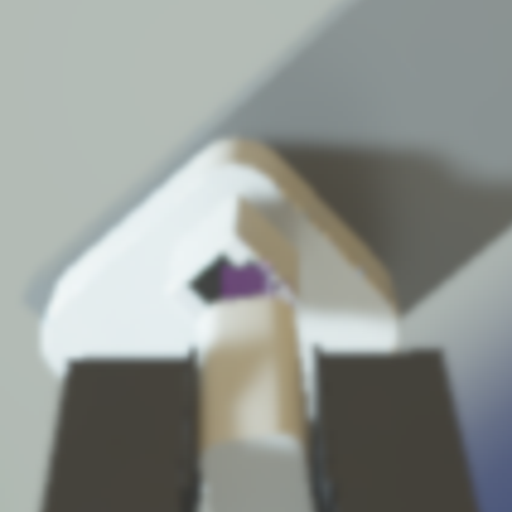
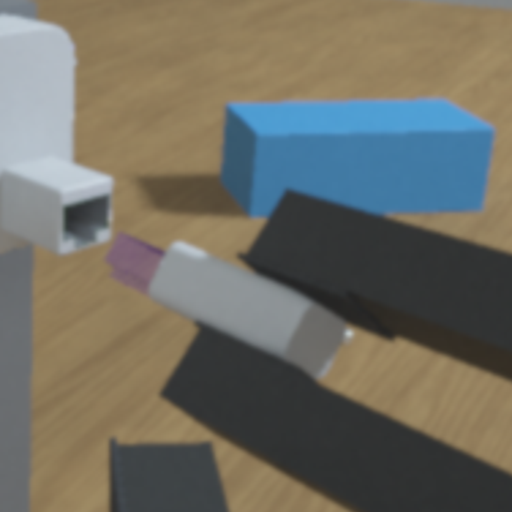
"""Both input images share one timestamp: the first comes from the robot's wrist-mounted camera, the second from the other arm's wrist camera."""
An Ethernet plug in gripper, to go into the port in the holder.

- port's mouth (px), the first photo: [233, 298]
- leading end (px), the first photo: [253, 300]
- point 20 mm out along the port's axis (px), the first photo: [228, 356]
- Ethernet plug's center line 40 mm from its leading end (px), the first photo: [256, 454]
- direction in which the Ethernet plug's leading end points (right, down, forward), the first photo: [0.01, -0.29, 0.96]
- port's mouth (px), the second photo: [86, 216]
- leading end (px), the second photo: [128, 255]
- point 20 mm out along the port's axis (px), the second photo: [156, 245]
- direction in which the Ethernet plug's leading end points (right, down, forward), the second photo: [-0.58, -0.29, 0.76]
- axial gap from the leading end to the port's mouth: 11 mm
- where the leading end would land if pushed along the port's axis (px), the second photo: [89, 239]
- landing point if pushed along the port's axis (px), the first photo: [254, 269]

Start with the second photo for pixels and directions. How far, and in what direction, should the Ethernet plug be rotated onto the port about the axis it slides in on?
34 degrees counterclockwise

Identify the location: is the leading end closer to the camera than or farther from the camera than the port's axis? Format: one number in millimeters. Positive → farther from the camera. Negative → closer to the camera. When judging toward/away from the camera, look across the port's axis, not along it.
4

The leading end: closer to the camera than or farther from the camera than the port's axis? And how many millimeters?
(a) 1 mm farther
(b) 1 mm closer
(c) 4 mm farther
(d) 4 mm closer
c

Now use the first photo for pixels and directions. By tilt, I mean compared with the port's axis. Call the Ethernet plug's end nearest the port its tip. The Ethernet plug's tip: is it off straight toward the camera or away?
Toward, by 2°.
